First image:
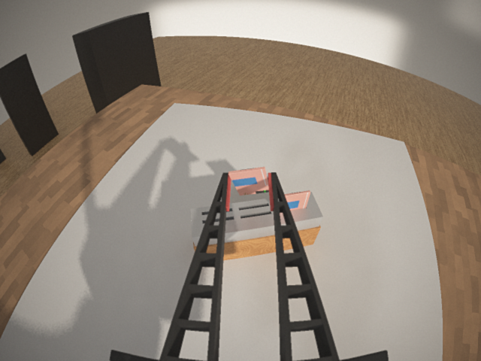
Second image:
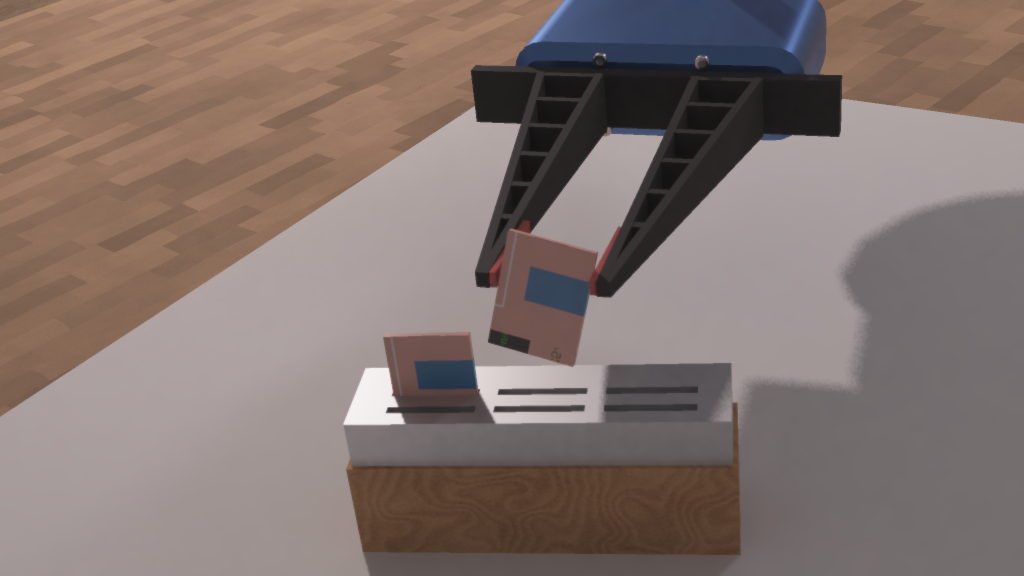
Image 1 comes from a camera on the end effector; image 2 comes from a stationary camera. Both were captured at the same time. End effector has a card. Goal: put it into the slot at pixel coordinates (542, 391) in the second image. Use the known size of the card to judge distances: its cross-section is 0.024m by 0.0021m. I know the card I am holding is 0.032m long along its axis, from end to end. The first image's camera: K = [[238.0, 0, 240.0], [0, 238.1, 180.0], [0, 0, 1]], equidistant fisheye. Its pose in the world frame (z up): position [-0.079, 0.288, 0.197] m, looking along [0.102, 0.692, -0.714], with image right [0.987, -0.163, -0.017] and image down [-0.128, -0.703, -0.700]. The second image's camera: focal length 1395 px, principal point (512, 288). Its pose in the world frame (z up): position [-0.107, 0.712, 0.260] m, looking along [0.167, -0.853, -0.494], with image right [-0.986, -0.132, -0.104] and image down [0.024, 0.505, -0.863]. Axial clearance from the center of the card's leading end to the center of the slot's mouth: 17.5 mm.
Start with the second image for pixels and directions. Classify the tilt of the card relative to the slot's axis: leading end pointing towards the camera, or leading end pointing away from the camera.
towards
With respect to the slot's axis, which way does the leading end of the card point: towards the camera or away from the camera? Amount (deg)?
8.8 degrees towards
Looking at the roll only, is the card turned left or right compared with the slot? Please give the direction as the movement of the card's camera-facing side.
left
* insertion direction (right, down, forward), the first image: [0.02, 0.70, 0.71]
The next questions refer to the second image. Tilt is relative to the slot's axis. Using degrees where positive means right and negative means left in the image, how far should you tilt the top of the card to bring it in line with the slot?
-16.2°
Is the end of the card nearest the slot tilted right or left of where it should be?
left
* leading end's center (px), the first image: (255, 192)
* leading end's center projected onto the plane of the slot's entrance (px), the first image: (254, 206)
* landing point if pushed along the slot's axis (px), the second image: (537, 407)
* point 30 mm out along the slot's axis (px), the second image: (531, 298)
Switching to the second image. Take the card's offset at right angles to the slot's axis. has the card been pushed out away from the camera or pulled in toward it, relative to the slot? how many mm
pulled in toward the camera, 8 mm
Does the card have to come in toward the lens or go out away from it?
out
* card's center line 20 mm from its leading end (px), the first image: (250, 179)
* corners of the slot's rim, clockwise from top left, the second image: (498, 388), (587, 387), (586, 394), (497, 395)
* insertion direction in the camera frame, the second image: [0.10, 0.86, 0.49]
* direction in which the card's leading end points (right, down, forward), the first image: [0.23, 0.49, 0.84]
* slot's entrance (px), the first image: (255, 214)
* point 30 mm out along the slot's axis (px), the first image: (257, 189)
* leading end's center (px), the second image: (531, 353)
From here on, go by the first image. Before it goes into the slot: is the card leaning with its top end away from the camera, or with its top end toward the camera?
toward
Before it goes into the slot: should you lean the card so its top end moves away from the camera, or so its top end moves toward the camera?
away
